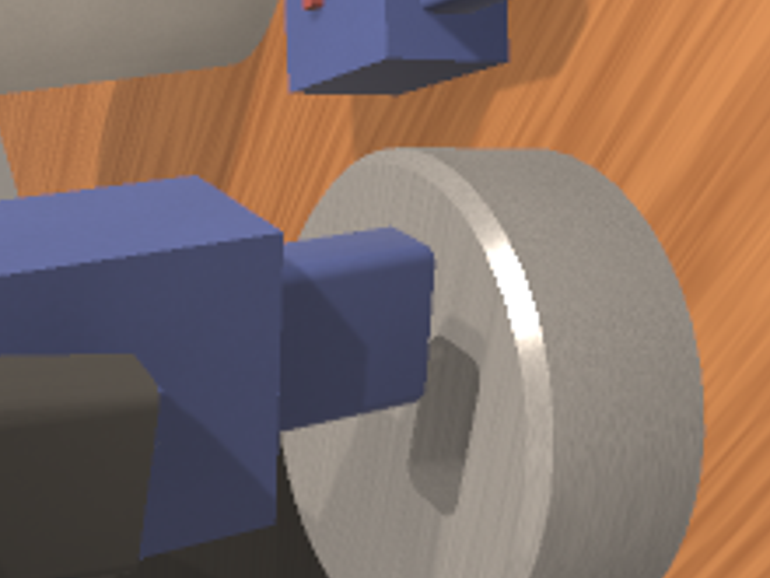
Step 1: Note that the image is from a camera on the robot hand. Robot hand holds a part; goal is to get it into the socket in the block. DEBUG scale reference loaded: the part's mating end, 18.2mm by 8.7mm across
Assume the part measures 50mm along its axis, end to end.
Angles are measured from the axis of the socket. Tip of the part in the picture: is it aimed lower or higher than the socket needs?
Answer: higher
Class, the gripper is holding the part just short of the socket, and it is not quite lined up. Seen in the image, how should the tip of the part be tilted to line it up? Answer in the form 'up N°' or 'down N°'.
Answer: down 6.4°
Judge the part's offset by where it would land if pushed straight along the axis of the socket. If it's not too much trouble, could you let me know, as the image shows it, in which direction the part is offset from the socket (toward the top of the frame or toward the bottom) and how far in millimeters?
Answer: Toward the top of the frame, 12.8 mm
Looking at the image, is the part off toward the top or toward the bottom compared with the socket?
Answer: It's off toward the top of the image.
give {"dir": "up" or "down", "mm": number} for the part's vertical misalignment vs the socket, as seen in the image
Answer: {"dir": "up", "mm": 12.8}
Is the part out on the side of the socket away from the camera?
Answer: No
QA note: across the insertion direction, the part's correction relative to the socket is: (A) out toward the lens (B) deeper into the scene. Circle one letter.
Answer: B
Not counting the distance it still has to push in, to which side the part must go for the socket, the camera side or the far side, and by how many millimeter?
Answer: To the far side, 13.1 mm.
